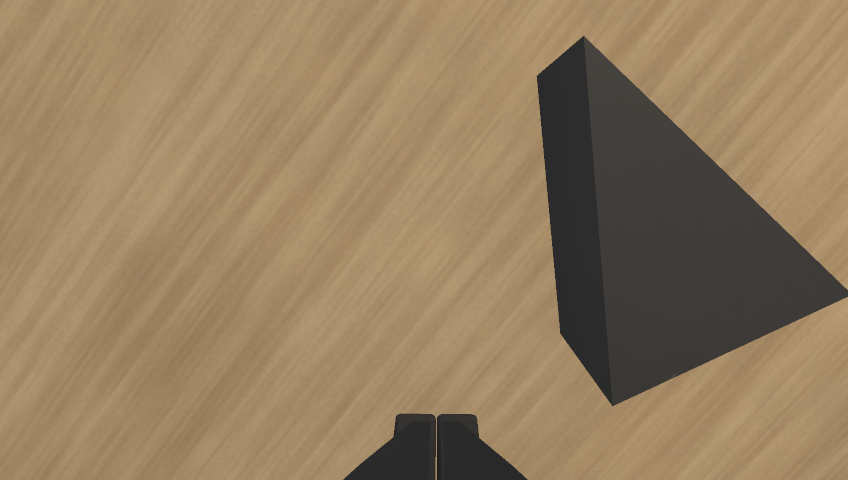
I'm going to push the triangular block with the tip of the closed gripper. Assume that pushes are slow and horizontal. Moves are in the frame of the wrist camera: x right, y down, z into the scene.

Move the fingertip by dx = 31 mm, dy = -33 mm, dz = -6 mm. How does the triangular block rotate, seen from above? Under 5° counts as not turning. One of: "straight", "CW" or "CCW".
CCW
